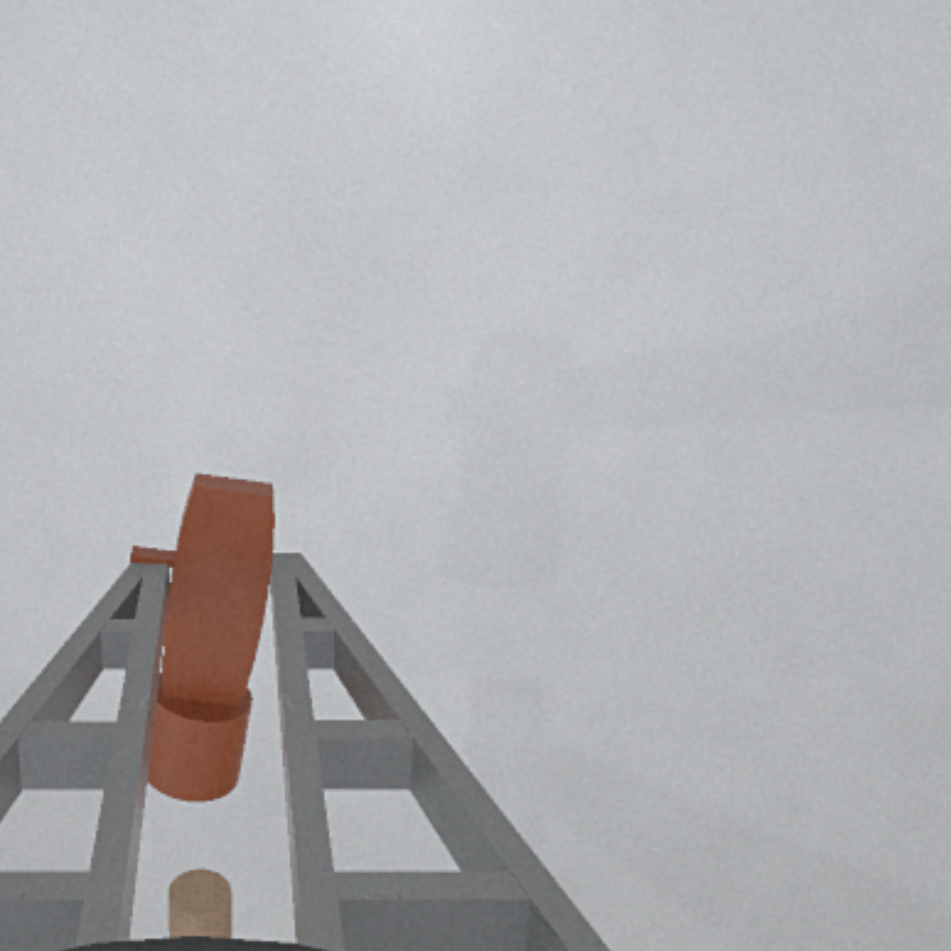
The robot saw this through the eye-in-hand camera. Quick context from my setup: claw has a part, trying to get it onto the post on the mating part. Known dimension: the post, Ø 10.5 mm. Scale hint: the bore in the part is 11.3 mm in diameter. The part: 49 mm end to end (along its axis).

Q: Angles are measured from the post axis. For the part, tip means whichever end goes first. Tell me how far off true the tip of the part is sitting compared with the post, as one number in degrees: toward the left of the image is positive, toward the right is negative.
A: 8.6°
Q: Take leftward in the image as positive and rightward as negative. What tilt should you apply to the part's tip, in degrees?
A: -8.6°
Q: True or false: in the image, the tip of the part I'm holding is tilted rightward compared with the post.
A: False
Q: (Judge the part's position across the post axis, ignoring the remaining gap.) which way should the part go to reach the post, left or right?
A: right
